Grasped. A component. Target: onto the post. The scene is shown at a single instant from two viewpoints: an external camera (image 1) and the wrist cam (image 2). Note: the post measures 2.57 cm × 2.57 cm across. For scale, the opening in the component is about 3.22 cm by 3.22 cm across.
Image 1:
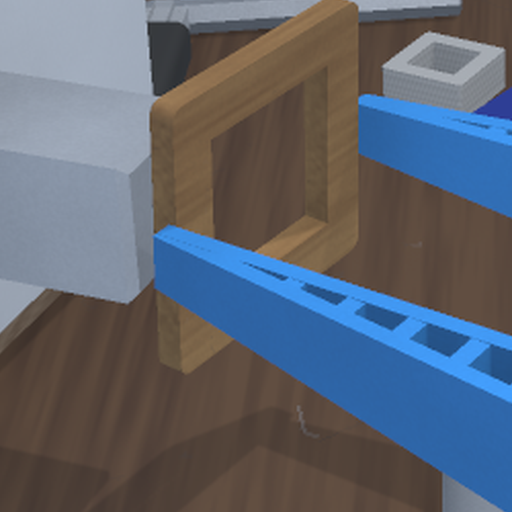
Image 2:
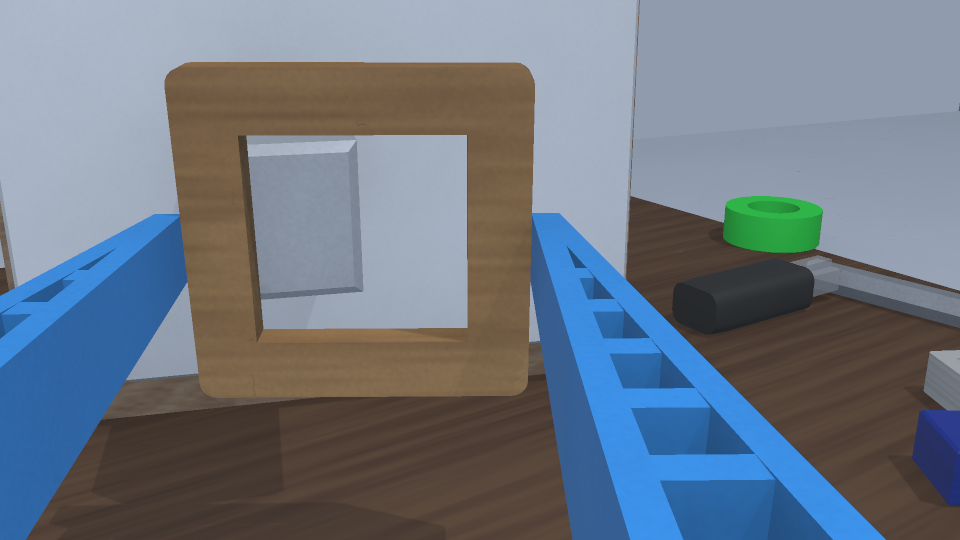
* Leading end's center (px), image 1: (249, 175)
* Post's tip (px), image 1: (166, 202)
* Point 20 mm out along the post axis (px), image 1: (272, 221)
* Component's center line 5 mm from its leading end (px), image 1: (271, 183)
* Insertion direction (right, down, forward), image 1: [-0.93, -0.11, 0.35]
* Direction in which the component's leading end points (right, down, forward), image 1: [-0.83, -0.23, 0.50]
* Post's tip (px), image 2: (280, 225)
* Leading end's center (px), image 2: (361, 232)
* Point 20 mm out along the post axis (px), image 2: (284, 262)
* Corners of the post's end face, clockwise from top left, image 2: (200, 158), (348, 152), (354, 286), (214, 297)
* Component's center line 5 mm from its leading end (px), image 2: (357, 243)
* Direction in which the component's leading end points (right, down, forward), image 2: [-0.02, -0.36, 0.93]
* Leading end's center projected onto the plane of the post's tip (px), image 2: (354, 215)
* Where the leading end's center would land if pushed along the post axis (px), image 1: (197, 166)

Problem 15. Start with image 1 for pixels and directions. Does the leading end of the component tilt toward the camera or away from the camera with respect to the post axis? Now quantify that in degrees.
Away, 9°

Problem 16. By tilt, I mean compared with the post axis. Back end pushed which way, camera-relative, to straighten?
Away from the camera.

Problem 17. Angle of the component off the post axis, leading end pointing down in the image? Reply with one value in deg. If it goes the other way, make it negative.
-9

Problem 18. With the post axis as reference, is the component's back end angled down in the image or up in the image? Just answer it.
Down

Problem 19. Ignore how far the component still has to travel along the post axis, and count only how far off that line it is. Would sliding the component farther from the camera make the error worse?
Yes

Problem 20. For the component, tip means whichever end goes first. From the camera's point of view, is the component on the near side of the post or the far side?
The far side.

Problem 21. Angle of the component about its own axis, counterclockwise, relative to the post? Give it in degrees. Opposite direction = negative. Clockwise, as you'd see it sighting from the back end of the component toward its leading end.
0

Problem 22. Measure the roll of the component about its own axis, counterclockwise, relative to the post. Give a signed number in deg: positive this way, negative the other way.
0
